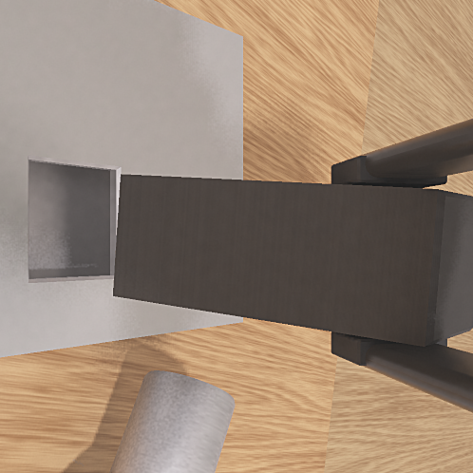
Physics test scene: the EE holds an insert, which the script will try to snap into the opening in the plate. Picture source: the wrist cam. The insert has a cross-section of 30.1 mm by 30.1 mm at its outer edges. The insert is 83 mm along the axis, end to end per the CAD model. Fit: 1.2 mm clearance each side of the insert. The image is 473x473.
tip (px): (153, 235)
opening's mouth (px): (77, 221)
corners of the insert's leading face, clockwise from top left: (120, 179), (189, 186), (182, 285), (113, 290)
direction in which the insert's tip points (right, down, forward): [-0.86, -0.09, 0.51]
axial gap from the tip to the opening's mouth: 31 mm
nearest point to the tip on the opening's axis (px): (156, 218)
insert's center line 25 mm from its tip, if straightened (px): (228, 234)
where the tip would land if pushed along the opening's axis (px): (74, 236)
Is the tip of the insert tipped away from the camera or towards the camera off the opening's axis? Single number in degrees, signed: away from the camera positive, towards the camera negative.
-2
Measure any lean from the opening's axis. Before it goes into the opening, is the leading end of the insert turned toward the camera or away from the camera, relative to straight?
toward
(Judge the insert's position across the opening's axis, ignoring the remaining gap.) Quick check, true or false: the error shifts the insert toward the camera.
True
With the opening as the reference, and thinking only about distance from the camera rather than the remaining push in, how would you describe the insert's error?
Closer to the camera than the target
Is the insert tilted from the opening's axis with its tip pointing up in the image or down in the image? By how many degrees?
5° up
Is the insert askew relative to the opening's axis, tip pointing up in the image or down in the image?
up
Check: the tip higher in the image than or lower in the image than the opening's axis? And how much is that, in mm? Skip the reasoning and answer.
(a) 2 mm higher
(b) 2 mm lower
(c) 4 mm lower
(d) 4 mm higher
c
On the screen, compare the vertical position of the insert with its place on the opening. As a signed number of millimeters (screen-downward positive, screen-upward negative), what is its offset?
+4 mm
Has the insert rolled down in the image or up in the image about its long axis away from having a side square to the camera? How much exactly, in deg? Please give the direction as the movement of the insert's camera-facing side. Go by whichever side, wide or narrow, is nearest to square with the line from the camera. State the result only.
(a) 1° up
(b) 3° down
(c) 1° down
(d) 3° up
b
